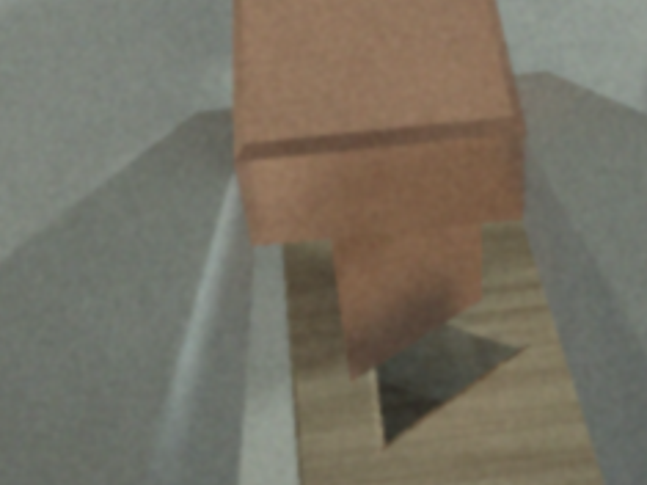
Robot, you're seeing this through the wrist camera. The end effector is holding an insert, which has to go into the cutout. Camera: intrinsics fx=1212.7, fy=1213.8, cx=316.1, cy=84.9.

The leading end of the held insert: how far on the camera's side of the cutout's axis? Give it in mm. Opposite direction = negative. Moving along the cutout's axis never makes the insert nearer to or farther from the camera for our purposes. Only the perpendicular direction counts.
-5
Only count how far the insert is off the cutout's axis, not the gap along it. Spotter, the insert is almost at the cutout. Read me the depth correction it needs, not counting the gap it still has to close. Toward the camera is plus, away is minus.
+5 mm
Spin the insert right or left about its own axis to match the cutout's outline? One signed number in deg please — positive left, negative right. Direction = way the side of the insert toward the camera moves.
-1.3
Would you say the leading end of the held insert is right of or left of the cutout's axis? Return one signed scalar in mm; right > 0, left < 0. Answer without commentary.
-3
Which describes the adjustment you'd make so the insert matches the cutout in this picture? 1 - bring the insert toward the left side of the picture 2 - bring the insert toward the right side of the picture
2
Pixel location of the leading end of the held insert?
[390, 310]
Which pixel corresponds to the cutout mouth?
[422, 358]
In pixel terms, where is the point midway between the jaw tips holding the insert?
[373, 117]
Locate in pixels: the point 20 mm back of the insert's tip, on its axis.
[380, 193]
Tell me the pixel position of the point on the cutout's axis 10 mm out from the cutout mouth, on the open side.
[417, 304]
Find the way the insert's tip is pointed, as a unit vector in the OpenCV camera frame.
[0.09, 0.69, 0.71]
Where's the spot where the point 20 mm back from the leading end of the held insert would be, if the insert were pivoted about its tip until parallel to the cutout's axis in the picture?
[376, 193]
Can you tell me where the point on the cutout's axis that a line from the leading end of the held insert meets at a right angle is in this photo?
[421, 347]
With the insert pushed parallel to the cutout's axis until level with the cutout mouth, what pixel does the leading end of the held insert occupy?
[391, 321]
